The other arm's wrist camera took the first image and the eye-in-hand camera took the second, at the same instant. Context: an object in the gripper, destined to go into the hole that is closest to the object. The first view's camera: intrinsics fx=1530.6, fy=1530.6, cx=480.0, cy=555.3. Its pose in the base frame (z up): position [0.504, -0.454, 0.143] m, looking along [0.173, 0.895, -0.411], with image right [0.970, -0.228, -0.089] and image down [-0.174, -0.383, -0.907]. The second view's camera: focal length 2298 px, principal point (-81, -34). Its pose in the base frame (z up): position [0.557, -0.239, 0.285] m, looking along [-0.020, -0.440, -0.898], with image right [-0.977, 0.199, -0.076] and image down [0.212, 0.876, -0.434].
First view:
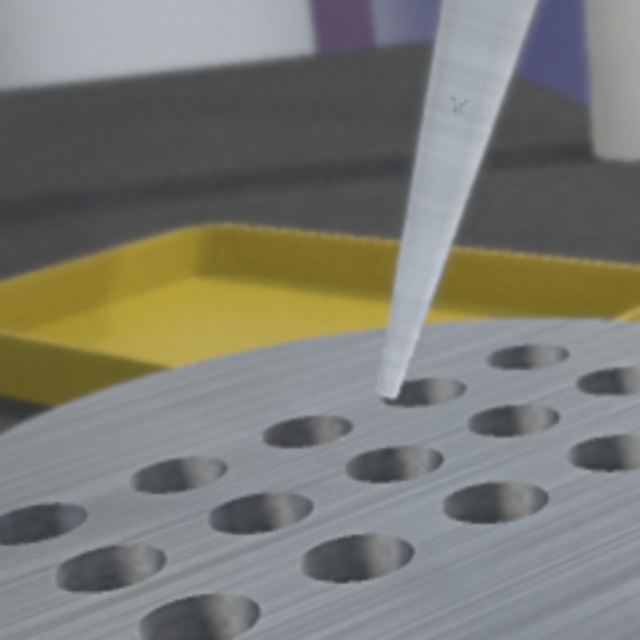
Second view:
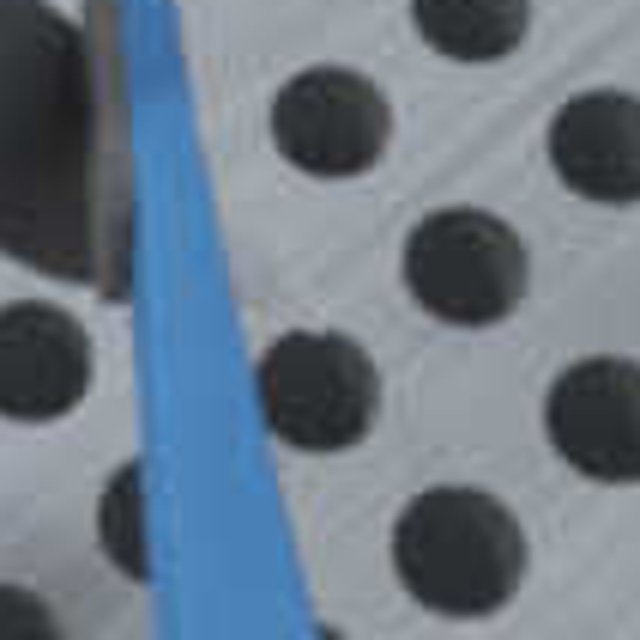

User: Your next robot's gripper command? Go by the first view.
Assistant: Swing the object's rear end 21.0° to the left and 4.7° nearer to the camera, pivoting on its tip. Move the object 3 mm further from the camera. Then guide it straight in.
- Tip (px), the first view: (386, 394)
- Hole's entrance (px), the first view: (393, 464)
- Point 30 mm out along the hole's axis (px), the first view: (362, 203)
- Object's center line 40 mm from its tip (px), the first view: (482, 26)
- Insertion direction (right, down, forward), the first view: [0.09, 0.91, 0.41]
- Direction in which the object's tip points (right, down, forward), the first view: [-0.26, 0.92, 0.30]
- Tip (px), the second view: (318, 320)
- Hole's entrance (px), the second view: (316, 389)
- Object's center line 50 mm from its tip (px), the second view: (117, 192)
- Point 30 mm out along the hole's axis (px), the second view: (347, 284)
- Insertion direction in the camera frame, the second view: [0.08, 0.43, 0.90]
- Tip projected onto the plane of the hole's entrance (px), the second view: (309, 351)
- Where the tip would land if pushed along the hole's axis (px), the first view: (396, 474)
